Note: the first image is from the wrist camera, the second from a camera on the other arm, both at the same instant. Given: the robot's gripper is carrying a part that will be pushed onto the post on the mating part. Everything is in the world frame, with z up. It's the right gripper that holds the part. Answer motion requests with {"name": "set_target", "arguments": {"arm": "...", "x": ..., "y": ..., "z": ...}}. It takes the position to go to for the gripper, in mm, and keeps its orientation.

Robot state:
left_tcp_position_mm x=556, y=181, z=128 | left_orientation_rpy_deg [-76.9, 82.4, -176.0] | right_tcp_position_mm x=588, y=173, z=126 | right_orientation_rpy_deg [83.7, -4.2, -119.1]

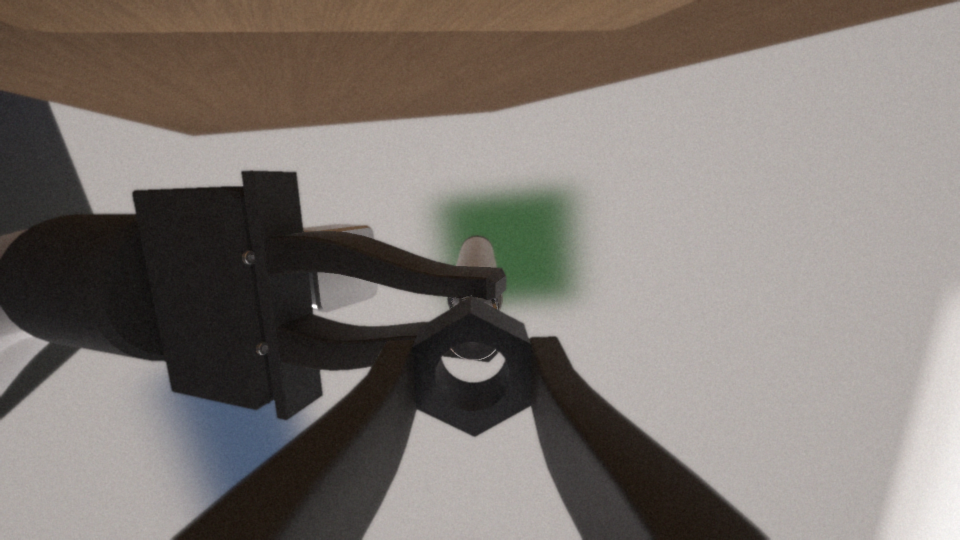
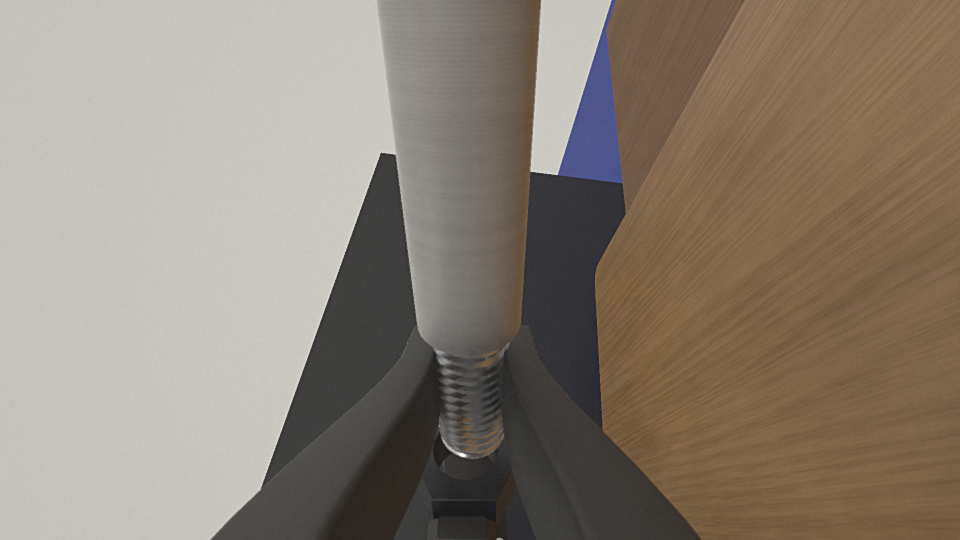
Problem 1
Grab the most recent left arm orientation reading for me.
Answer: [-76.9, 82.4, -176.0]

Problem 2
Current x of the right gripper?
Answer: 588 mm
